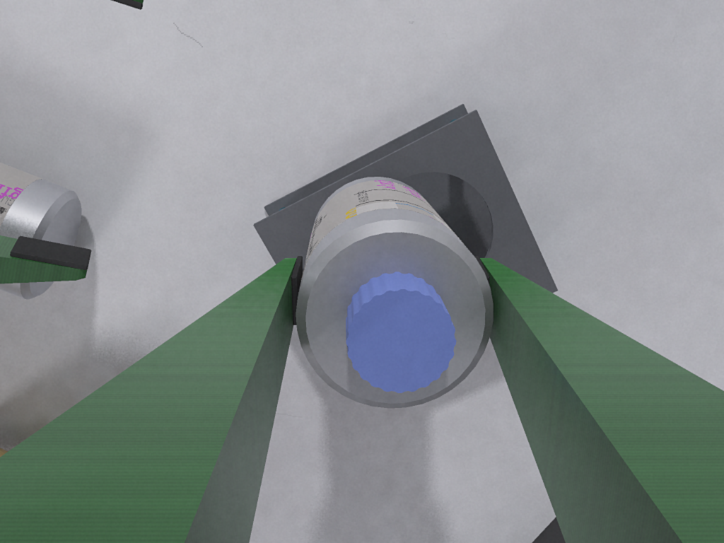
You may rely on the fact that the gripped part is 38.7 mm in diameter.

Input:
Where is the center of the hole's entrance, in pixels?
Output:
x=430, y=234

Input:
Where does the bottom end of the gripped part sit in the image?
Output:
x=375, y=239

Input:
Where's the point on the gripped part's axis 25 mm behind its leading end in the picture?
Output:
x=380, y=258

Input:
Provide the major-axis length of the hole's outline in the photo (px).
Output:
126

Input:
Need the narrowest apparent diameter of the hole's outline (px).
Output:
120

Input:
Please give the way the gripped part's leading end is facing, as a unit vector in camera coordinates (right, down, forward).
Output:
[-0.03, -0.24, 0.97]

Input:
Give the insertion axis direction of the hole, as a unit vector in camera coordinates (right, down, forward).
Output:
[-0.01, -0.31, 0.95]

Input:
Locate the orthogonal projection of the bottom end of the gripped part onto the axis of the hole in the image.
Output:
x=433, y=241

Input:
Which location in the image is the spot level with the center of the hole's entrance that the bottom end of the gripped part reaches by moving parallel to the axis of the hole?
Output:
x=374, y=232

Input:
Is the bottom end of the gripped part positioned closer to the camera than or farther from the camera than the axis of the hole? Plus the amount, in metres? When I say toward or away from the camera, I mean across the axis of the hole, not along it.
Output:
0.0053 m closer

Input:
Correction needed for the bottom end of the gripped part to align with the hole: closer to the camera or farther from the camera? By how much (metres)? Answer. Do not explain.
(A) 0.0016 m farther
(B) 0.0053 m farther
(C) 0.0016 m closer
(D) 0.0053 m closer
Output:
B

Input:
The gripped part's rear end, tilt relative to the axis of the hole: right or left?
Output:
Right

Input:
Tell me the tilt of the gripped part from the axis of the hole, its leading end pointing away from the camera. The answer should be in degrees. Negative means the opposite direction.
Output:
3

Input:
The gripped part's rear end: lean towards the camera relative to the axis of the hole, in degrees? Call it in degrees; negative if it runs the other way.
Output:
3
